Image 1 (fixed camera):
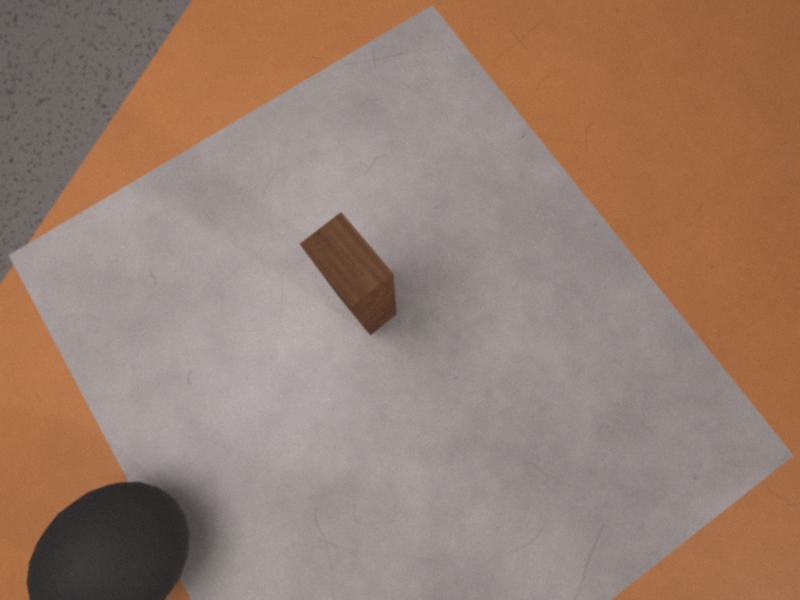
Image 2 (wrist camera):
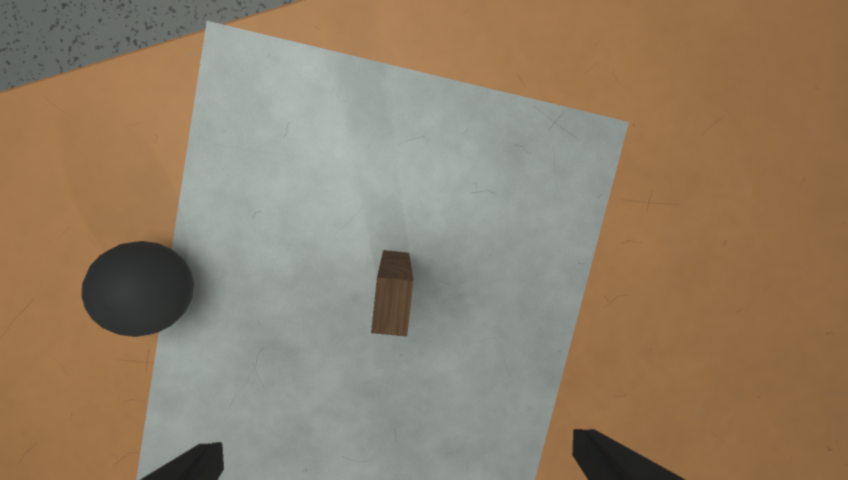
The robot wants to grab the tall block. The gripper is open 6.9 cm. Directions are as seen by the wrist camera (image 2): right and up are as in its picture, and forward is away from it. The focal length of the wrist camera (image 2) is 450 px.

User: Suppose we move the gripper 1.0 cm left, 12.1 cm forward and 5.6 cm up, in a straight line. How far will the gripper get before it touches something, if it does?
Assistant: All the way

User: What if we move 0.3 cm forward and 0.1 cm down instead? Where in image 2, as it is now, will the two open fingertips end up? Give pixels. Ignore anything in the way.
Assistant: [231, 452] and [566, 439]
